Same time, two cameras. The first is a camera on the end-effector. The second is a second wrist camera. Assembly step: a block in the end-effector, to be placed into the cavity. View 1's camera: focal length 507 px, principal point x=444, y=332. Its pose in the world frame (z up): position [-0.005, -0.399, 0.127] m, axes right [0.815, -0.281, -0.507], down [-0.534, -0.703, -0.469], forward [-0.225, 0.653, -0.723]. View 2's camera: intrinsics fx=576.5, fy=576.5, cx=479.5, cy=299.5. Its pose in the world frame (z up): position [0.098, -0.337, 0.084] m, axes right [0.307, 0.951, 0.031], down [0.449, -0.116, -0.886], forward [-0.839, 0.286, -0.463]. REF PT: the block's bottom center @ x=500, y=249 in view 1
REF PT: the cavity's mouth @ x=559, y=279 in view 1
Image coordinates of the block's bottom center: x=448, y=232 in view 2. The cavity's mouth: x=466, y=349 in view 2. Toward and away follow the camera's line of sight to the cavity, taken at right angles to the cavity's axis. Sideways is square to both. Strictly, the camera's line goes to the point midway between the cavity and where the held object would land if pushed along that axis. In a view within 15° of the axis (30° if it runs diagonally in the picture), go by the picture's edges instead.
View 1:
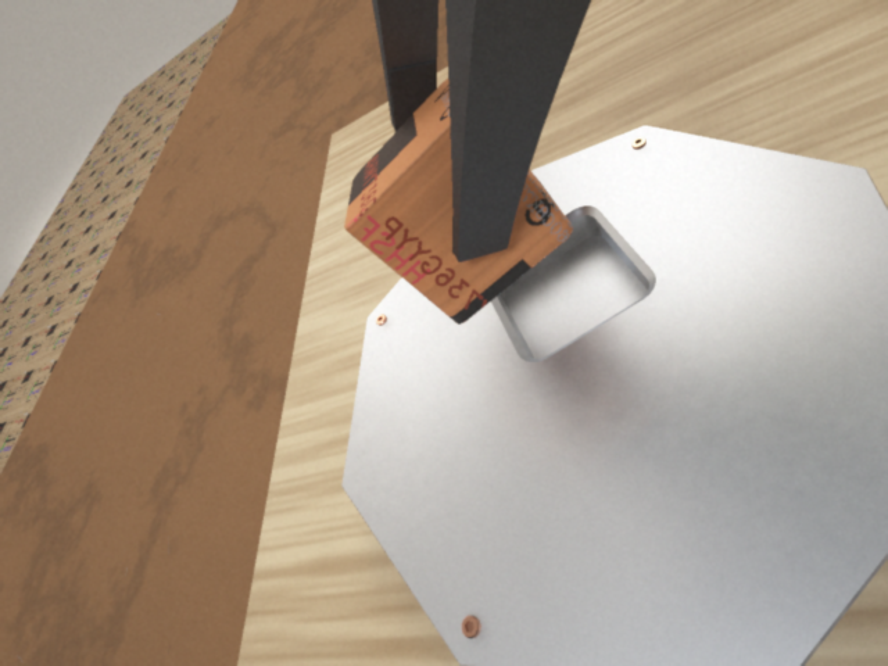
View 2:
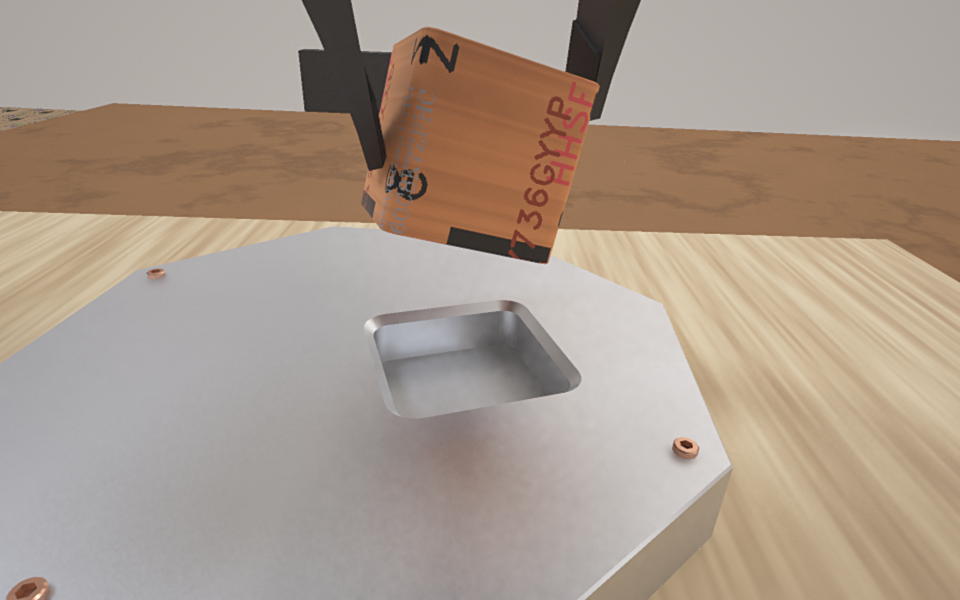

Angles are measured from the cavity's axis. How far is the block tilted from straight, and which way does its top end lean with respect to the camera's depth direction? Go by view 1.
17 degrees, top end away from the camera
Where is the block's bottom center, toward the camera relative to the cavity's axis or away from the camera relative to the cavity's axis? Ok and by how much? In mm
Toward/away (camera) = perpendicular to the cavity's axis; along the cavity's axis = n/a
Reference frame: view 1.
Toward, 2 mm
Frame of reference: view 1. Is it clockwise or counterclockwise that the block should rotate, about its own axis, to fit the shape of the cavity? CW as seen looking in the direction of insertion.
Counterclockwise
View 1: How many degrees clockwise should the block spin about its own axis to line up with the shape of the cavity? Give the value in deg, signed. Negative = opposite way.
-2
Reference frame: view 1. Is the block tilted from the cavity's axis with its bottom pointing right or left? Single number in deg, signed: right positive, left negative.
9
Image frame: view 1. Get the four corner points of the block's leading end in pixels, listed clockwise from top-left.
x=444, y=262, x=538, y=178, x=577, y=231, x=457, y=329
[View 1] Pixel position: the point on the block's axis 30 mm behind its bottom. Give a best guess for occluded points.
x=412, y=160
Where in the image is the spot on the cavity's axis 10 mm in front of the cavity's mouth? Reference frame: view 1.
x=546, y=258
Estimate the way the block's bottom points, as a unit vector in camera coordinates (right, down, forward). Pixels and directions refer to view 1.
[0.68, 0.56, 0.47]
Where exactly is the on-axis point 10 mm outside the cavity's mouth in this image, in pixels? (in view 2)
x=467, y=308
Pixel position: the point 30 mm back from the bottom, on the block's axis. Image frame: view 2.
x=485, y=83
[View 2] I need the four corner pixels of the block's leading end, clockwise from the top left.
x=359, y=202, x=496, y=232, x=553, y=266, x=381, y=232
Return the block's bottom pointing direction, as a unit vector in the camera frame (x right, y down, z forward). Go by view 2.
[-0.25, 0.94, 0.23]
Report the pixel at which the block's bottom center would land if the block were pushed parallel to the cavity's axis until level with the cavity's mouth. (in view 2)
x=448, y=331
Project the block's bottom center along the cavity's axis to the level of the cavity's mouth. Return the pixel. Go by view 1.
x=537, y=299
